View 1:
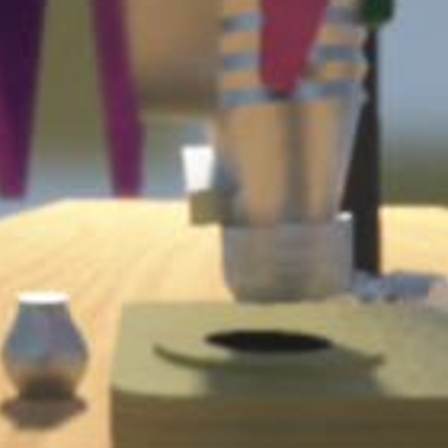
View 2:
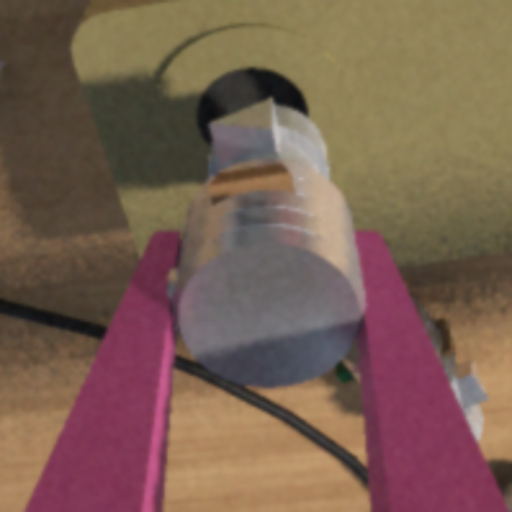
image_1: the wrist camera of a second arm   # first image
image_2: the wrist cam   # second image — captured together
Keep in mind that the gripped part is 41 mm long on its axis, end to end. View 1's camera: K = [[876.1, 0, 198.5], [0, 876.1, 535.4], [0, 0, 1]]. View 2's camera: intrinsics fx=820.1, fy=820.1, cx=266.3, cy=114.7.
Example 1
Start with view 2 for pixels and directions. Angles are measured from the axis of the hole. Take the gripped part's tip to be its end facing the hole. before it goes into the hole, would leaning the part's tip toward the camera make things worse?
no
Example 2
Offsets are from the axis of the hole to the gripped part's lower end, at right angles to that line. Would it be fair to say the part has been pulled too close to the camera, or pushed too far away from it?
pushed
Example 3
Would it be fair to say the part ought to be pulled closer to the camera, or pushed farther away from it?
pulled
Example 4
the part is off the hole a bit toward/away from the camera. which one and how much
away, 2.2 mm
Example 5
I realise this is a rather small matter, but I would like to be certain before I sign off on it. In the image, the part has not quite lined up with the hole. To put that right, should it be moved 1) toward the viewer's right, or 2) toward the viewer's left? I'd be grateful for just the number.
2
